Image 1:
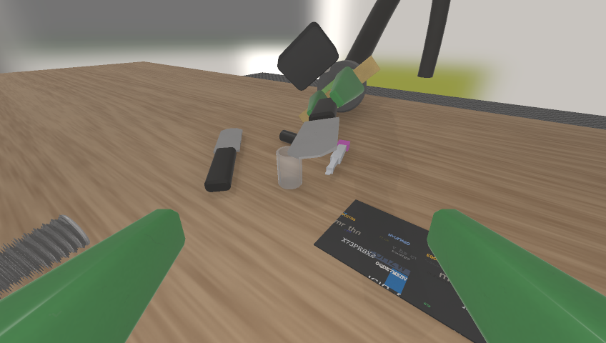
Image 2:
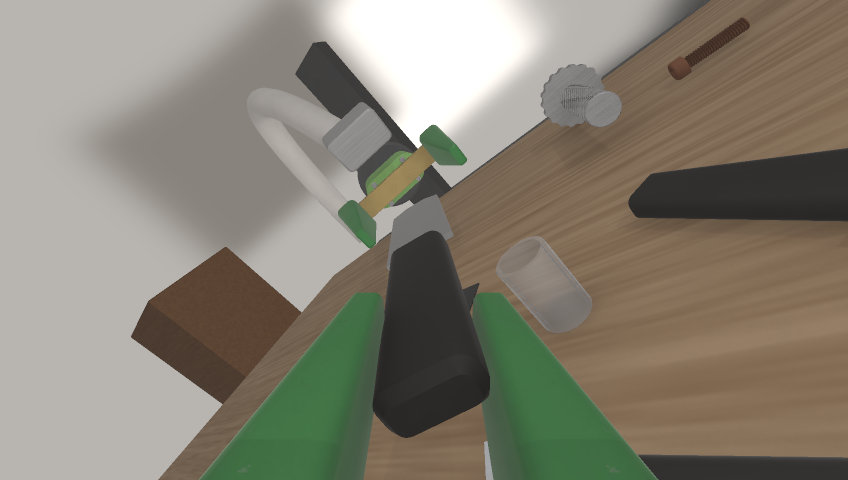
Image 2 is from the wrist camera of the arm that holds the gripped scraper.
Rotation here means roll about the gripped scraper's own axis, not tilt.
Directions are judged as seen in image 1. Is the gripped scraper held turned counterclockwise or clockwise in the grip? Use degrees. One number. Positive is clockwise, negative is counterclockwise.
30.3

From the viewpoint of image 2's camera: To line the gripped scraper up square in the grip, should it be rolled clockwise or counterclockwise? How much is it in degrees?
clockwise, 30.3 degrees

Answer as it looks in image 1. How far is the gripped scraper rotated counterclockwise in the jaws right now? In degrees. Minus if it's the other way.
-30.3

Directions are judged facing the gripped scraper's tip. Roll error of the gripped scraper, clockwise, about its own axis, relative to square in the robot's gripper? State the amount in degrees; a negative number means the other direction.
30.3
